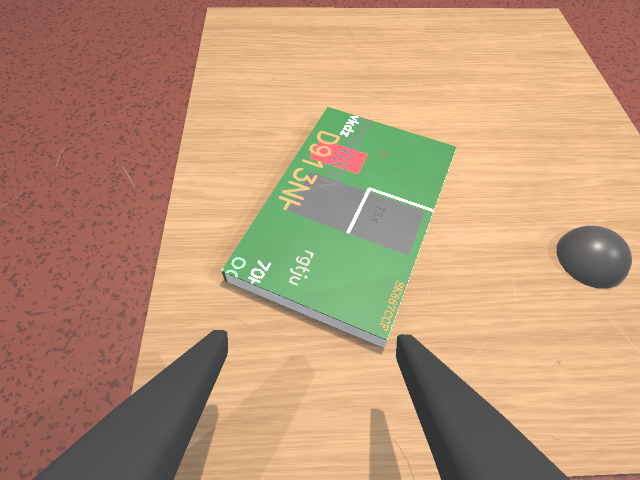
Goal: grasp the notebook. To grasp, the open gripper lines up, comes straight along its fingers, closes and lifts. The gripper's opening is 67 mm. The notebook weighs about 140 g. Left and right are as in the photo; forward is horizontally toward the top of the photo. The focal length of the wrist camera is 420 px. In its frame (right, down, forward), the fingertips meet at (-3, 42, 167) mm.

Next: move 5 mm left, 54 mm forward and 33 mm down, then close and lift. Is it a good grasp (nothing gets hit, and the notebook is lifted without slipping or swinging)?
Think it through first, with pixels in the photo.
Open fingertips: (240, 265) and (366, 268)
Their height above the table: 16 mm
Way in: a finger hits the notebook at (235, 273).
Answer: No.
